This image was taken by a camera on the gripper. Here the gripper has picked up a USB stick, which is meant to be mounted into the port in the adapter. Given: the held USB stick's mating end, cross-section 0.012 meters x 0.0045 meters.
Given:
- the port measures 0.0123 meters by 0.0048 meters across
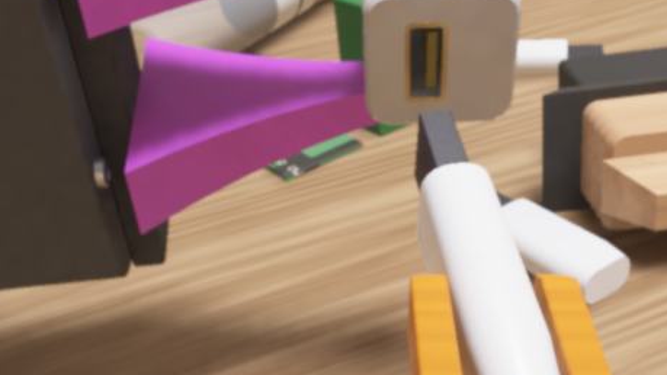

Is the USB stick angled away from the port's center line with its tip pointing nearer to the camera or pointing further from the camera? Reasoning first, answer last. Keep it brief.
If it were straight, the USB stick would be seen about 39° from end-on
It's seen about 44° from end-on
Its tail end leans 44 - 39 = 5° further from the camera, so its tip points nearer to the camera
Answer: Nearer
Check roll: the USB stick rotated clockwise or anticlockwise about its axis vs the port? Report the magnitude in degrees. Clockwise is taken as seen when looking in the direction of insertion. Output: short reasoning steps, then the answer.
Across its tip, its midline runs from [416, 144] to [447, 141]
Matched to the port, that would run from [416, 145] to [447, 141]
So it's rolled about 2° clockwise
Answer: 2° clockwise
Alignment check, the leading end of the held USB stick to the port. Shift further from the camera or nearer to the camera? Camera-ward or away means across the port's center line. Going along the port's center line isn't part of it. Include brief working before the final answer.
Tip at [431, 143], port at [426, 63]
Gap along the axis ≈ 11.1 mm
Pushed straight in, it lands at [425, 97]
Its miss has a component of 33.8 px further from the camera
Scale that way ≈ 5.52 px/mm
Offset = 33.8 / 5.52 = 6.1 mm
Answer: Nearer
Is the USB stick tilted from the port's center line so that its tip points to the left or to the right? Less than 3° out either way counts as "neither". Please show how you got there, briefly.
Tip at [431, 143]
30 mm back along its center line: [487, 316]
If it were straight, that would be at [452, 308]
The difference has a component of 33.6 px to the right
At about 8.83 px/mm, that's 33.6 / 8.83 = 3.8 mm
Its tail end leans asin(3.8 / 30) = 7° that way, so its tip points to the left
Answer: Left
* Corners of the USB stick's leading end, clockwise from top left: [418, 111], [450, 109], [443, 172], [413, 175]
